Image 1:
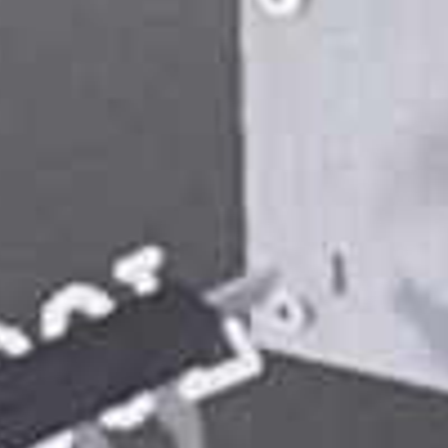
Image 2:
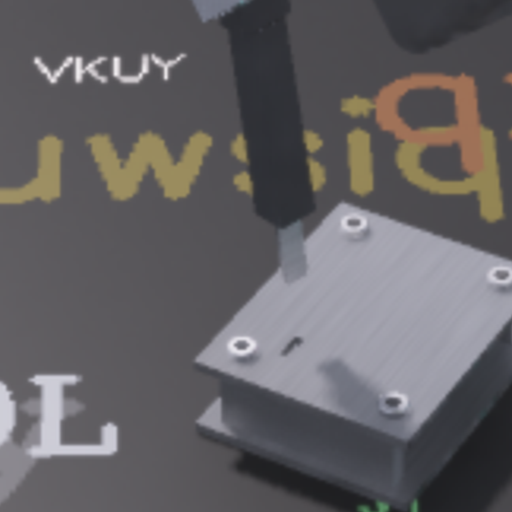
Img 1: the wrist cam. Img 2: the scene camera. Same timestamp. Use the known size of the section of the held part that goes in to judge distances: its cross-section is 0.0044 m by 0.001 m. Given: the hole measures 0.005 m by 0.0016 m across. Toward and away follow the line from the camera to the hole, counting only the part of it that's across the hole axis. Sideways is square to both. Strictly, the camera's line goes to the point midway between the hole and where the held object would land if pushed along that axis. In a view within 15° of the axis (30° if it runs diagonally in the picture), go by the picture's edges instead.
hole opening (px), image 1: [340, 275]
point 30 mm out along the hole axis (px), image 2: [291, 195]
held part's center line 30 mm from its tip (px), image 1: [70, 379]
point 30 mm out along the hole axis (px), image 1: [179, 377]
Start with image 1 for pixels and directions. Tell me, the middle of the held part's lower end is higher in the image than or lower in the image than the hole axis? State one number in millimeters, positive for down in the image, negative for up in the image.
-3
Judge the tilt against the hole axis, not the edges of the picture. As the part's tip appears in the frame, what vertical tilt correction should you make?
Tip tilted up
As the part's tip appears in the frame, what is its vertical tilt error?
Tip tilted down
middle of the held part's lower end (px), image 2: [296, 279]
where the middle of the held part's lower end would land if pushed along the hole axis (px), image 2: [296, 333]
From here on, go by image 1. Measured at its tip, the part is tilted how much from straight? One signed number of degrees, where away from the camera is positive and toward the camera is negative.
-6.6°
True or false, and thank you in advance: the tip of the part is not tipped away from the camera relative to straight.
True
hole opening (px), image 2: [291, 346]
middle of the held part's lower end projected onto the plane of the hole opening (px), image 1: [331, 245]
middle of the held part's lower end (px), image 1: [275, 280]
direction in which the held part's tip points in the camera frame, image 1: [0.78, -0.35, 0.52]
